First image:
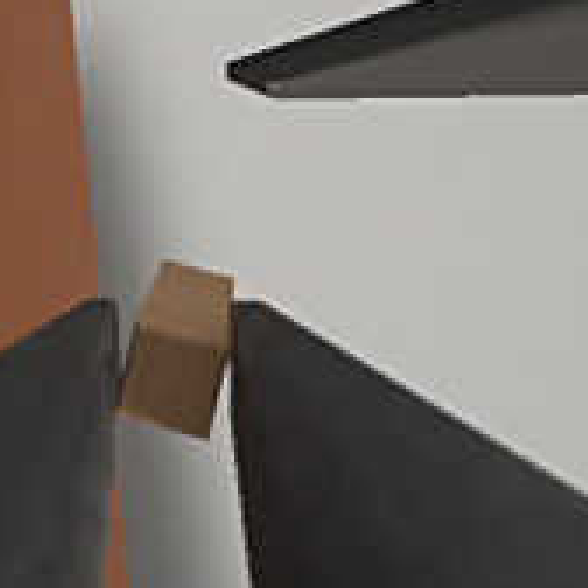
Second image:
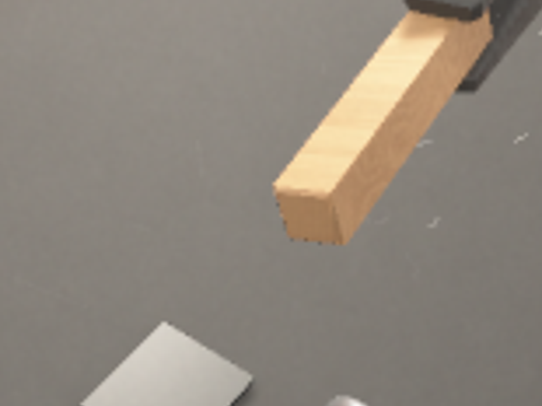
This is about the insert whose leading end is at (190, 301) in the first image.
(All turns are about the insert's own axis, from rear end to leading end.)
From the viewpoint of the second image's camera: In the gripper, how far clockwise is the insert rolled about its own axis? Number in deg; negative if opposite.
-15
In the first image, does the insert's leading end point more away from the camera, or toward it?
away
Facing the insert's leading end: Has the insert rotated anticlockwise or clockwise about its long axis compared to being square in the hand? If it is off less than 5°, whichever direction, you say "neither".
anticlockwise
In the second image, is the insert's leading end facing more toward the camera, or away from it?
toward
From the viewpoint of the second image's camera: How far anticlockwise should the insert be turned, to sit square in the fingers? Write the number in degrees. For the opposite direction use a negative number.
-15
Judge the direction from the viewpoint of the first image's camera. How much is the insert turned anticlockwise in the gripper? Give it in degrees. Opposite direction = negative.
-15
